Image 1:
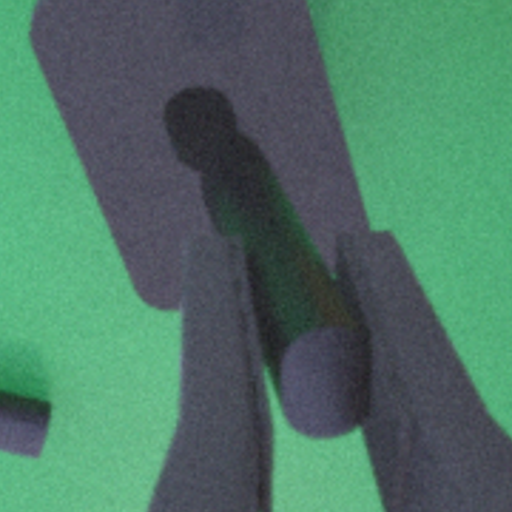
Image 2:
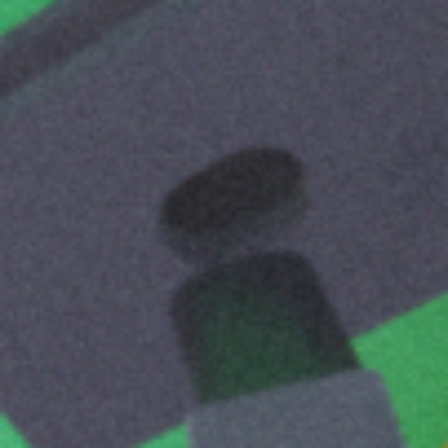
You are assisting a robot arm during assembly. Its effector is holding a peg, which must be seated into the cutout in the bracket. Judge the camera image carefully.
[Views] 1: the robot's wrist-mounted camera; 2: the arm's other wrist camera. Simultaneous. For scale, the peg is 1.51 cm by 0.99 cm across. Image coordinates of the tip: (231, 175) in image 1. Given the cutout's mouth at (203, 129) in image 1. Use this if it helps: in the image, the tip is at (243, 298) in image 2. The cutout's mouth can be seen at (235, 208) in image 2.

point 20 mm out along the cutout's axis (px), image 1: (216, 196)
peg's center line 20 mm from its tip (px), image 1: (263, 243)
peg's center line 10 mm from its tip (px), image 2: (269, 361)
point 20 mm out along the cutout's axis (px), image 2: (264, 313)
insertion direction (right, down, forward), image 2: [0.07, -0.47, 0.88]
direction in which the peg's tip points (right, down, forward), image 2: [-0.04, -0.51, 0.86]
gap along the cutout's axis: 11.8 mm
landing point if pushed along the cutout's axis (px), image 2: (227, 237)
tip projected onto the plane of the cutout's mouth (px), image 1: (222, 137)

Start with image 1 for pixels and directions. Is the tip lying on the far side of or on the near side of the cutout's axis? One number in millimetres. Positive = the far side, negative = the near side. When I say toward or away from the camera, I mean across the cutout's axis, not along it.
2.3

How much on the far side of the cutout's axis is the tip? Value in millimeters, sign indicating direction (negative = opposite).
2.3

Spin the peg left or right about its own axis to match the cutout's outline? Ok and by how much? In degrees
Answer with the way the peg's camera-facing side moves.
left, 15°

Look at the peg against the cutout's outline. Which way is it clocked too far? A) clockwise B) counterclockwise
A

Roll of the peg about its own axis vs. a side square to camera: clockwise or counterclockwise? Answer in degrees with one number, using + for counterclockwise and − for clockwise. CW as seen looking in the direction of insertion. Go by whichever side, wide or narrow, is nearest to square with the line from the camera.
-20

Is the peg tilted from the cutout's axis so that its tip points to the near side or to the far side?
far side

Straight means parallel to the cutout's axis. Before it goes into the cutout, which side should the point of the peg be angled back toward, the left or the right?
It should be angled back toward the right.

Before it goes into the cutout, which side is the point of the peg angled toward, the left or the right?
It's angled toward the left.
